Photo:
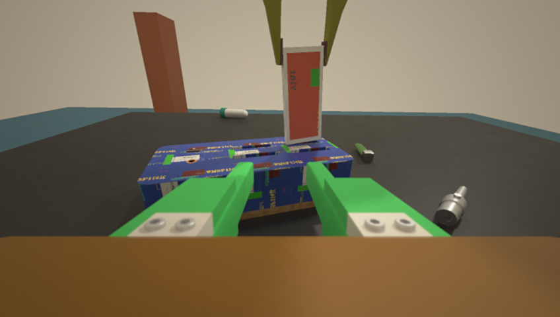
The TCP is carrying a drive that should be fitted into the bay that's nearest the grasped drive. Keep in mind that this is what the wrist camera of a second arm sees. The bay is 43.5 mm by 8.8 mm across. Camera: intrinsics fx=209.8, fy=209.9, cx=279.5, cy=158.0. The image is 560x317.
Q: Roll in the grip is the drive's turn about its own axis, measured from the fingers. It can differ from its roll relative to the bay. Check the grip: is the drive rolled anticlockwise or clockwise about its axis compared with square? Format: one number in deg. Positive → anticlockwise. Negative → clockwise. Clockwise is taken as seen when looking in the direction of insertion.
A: 0.0
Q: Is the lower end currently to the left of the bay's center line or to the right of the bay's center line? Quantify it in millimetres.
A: right, 2 mm
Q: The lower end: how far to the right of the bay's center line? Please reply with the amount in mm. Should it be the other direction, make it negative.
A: +2
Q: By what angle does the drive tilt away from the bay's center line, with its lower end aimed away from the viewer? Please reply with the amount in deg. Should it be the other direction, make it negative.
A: +1.8
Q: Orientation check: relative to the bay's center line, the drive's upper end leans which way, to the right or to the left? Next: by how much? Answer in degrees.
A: left, 4.0°
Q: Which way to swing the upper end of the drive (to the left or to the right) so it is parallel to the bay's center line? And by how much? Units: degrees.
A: right, 4.0°
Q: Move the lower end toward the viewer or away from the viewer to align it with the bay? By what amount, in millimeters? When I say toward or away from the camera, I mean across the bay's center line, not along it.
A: Can't tell exactly from this view: somewhere between 8 mm toward and 8 mm away. I'd look again from closer, or from another side.
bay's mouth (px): [301, 142]
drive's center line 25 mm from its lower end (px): [302, 119]
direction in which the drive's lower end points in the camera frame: [0.05, 0.91, 0.42]
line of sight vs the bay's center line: 71.2°
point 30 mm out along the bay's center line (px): [302, 117]
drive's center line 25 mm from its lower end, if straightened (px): [304, 119]
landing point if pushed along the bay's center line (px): [302, 143]
